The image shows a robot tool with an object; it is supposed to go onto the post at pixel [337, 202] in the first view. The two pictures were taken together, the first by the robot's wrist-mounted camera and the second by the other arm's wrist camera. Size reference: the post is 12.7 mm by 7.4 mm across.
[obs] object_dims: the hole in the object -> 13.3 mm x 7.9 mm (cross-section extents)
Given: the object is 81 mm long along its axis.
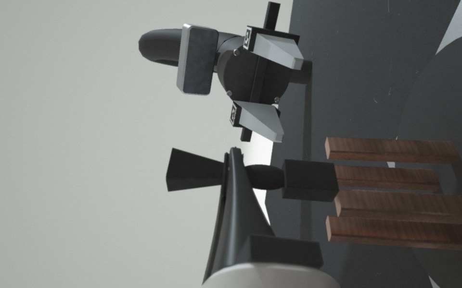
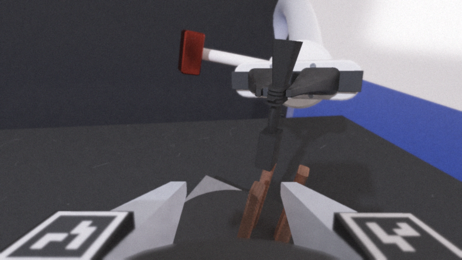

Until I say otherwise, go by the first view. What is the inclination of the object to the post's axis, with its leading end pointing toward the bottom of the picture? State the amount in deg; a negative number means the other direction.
1

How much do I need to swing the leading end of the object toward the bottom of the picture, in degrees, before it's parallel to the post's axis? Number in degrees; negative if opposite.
-1

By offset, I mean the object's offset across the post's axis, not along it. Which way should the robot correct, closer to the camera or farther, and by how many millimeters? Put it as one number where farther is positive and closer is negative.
-4.9 mm

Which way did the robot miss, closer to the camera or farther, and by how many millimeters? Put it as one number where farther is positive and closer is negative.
+4.9 mm

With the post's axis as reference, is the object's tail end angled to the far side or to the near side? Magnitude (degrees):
near side, 6°

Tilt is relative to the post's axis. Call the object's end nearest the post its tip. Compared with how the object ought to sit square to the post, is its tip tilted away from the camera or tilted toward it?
Away from the camera

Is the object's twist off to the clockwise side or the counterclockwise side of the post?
clockwise

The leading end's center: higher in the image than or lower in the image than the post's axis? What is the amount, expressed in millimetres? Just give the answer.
higher, 9.6 mm
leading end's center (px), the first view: x=333, y=182
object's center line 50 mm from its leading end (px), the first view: x=232, y=174
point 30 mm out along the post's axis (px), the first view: x=274, y=199
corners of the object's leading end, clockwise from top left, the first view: x=333, y=162, x=339, y=191, x=332, y=203, x=327, y=174
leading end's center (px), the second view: x=266, y=164
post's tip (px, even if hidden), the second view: x=272, y=158
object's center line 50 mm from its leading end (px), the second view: x=278, y=93
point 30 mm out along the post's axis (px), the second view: x=283, y=122
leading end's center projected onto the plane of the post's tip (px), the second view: x=265, y=165
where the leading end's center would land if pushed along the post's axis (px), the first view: x=335, y=182

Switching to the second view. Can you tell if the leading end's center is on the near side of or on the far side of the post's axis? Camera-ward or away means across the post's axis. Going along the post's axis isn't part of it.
near side

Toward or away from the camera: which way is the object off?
Toward the camera
